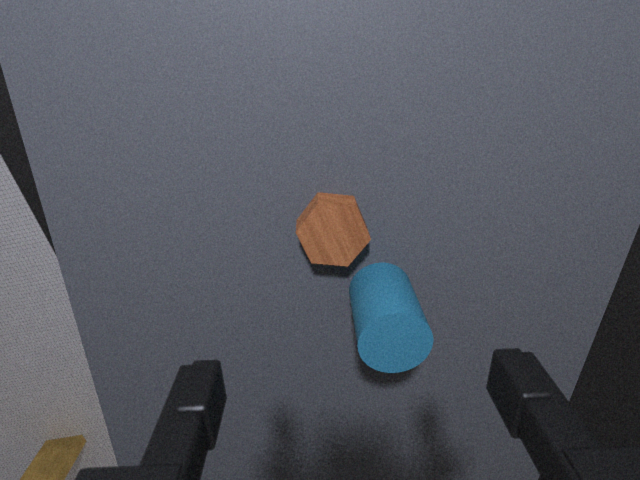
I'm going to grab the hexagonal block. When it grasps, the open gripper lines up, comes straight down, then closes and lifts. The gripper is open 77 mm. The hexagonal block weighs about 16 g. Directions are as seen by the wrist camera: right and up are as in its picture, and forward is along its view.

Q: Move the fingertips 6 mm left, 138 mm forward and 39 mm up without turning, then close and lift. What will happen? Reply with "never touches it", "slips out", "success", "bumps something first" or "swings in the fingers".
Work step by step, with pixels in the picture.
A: Open fingertips: [266, 242] and [387, 237]
Their height above the table: 8 mm
Way in: clear.
The fingers overlap it by 11 mm from their tips.
Width at the pads: 43 mm
Once gripped, the pads press on it about 10° from head-on.
Weight: about 16 g
Center of mass: [332, 229], 8 mm horizontally from the middle of where it's gripped
The pads can hold that.
Answer: success
